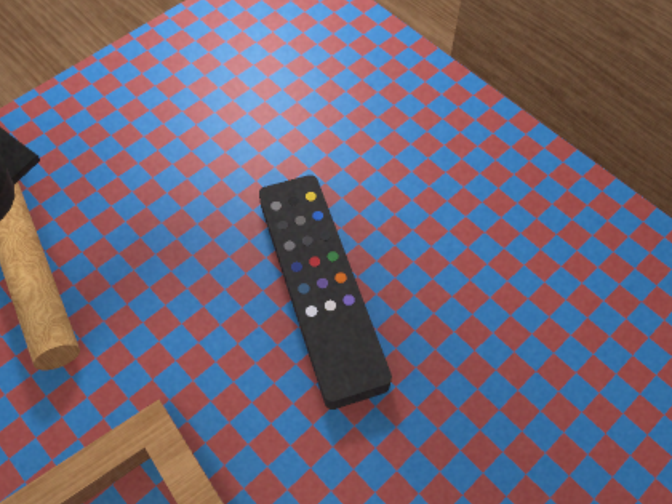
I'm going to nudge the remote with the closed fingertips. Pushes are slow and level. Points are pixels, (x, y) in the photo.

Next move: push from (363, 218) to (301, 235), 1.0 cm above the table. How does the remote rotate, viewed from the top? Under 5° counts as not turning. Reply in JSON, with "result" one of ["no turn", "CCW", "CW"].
{"result": "CCW"}
